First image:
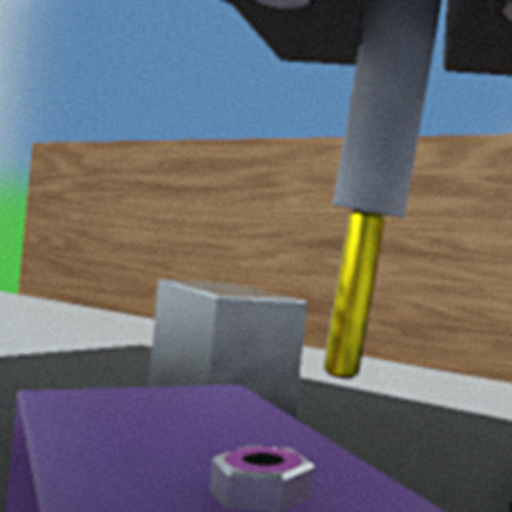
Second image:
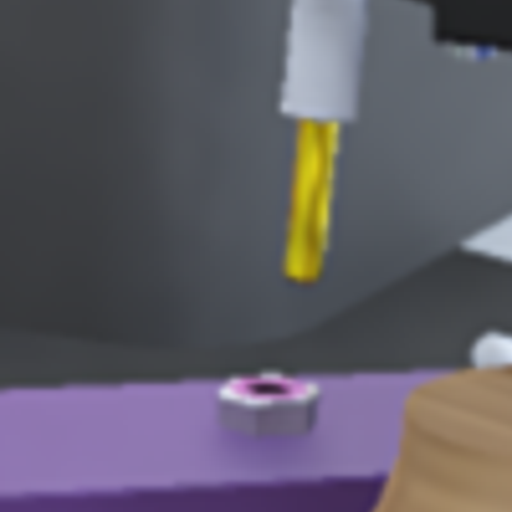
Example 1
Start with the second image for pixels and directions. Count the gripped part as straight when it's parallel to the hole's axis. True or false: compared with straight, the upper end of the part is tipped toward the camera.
False
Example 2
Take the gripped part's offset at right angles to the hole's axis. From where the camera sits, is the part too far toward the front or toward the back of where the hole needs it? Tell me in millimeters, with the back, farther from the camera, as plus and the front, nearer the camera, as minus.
+7 mm
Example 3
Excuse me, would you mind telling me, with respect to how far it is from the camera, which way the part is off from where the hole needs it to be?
Too far from the camera
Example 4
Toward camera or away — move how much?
7 mm toward the camera.
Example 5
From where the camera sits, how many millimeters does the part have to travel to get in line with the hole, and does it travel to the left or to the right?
3 mm, to the left
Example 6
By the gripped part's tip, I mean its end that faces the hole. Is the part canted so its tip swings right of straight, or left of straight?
Left
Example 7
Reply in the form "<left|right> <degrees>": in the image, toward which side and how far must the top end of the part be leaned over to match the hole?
left 4
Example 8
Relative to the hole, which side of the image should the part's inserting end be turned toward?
Right
